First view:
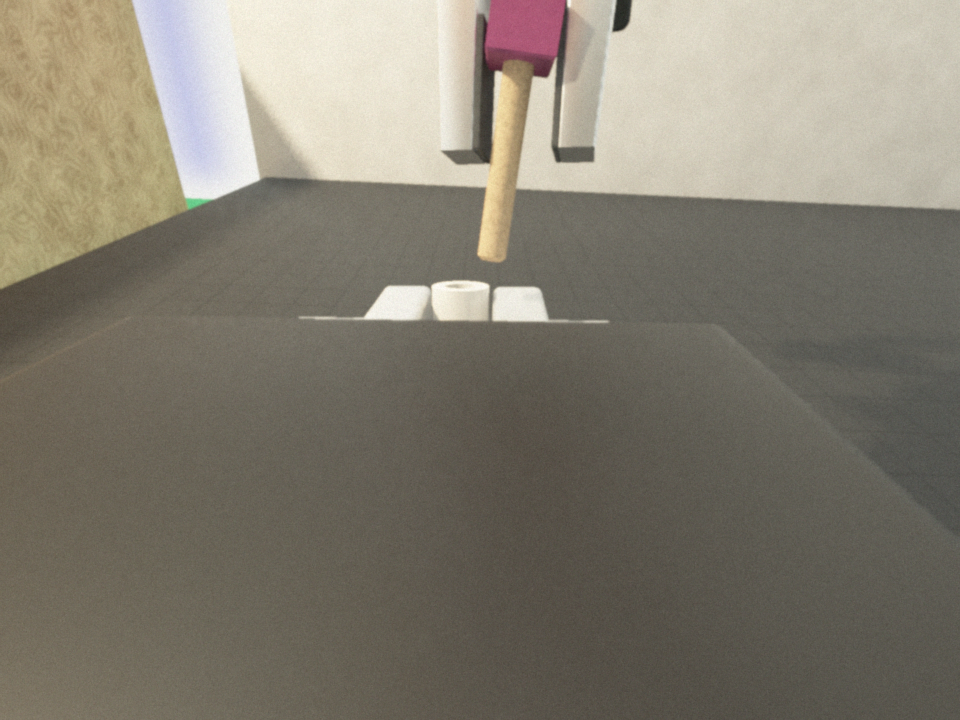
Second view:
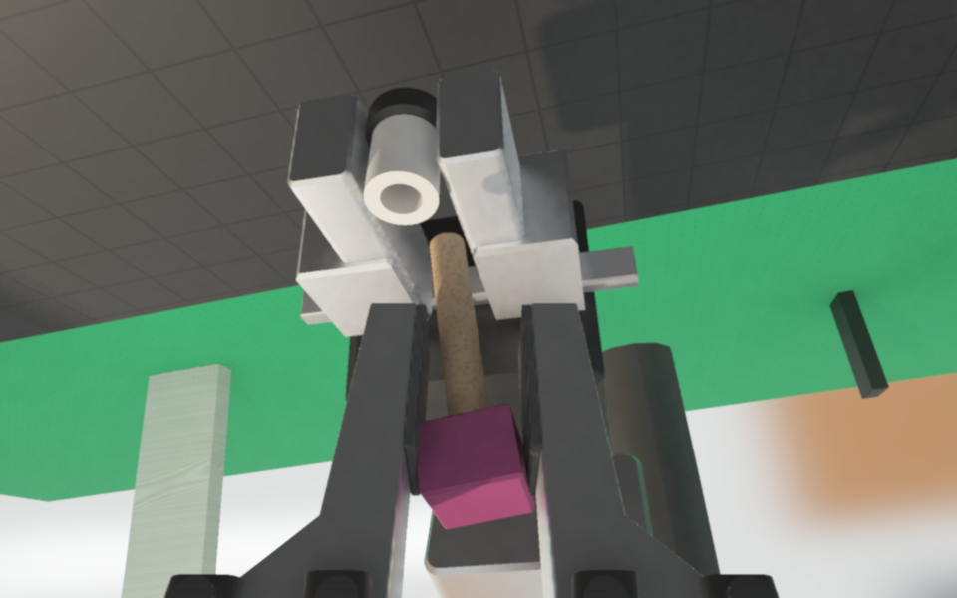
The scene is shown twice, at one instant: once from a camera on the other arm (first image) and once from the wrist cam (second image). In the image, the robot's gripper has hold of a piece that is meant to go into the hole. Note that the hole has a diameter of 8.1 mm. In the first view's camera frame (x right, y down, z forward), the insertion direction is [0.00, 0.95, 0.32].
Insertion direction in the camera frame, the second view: [0.00, -0.81, 0.59]
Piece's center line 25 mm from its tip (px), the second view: [460, 350]
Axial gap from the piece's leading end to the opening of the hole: 7.1 mm
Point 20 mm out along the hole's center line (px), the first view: [459, 201]
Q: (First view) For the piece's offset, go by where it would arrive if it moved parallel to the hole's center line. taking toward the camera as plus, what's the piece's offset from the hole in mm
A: +6.0 mm
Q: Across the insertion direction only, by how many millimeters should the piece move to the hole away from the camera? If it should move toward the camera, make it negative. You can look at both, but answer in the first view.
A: +6.0 mm
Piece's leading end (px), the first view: [491, 260]
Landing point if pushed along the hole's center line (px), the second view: [447, 214]
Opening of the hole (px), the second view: [401, 199]
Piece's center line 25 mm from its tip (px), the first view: [507, 144]
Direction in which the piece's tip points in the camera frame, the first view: [-0.13, 0.94, 0.30]
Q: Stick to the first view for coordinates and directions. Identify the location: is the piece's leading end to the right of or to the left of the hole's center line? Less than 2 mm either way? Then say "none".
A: Right
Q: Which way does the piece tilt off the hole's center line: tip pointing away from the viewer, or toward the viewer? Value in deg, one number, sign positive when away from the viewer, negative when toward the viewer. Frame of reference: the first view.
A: -1
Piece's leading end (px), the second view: [446, 241]
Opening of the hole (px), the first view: [460, 286]
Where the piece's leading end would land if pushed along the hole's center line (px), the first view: [490, 290]
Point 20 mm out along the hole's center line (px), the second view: [393, 282]
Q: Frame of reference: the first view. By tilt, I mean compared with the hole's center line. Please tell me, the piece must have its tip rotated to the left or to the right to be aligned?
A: To the right.
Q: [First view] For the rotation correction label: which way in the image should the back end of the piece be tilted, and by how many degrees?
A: Left, 8°
